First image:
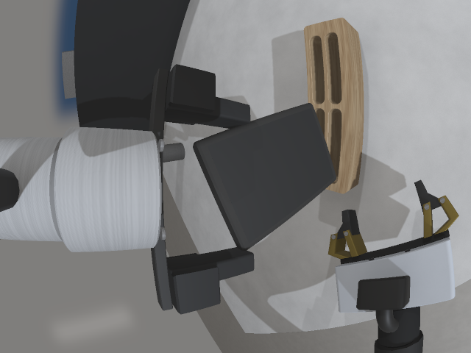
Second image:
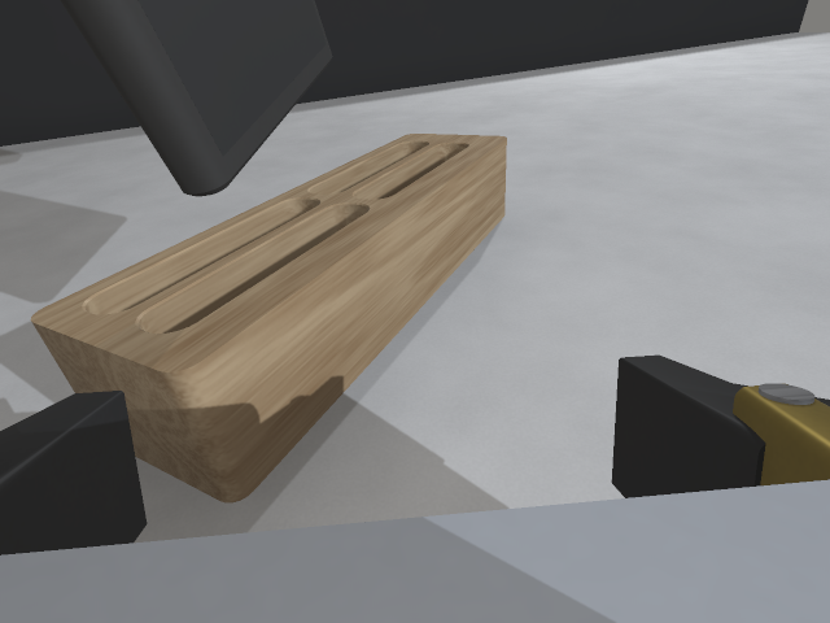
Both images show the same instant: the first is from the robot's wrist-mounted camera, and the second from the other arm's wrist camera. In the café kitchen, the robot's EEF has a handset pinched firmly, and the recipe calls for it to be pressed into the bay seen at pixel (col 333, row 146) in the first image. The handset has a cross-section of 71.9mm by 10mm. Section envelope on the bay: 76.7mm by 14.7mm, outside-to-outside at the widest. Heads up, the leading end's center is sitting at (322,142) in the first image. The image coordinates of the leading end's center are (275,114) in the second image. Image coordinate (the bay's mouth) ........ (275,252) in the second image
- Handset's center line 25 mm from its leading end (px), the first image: (305,152)
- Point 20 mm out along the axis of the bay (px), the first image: (324,148)
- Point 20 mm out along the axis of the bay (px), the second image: (256,176)
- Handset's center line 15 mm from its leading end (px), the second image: (244,44)
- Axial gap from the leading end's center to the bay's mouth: 32.6 mm
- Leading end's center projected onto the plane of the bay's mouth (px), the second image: (303,244)
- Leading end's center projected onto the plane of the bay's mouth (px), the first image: (337,140)

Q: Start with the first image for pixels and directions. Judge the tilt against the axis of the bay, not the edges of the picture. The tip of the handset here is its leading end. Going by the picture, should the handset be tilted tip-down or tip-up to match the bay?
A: tip-down

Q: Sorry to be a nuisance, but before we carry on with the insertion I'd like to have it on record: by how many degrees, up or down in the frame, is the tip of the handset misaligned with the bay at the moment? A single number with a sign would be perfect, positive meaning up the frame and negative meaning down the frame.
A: +13°

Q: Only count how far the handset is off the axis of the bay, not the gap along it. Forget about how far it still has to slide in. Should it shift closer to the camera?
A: No

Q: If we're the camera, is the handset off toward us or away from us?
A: toward us

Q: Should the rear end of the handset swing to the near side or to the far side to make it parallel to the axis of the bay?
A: Near side

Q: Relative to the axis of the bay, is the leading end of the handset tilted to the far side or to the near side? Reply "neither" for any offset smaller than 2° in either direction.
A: Near side

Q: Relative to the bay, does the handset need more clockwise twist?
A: Yes.

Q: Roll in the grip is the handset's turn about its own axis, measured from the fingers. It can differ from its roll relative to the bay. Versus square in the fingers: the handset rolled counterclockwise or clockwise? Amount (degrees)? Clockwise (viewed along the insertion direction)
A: 1° clockwise

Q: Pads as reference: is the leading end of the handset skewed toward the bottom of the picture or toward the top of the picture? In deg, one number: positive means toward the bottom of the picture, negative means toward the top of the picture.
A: -24

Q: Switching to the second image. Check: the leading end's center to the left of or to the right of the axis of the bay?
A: Right

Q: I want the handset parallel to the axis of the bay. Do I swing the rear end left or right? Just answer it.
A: Right

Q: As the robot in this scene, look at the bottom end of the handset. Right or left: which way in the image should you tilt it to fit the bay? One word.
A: left
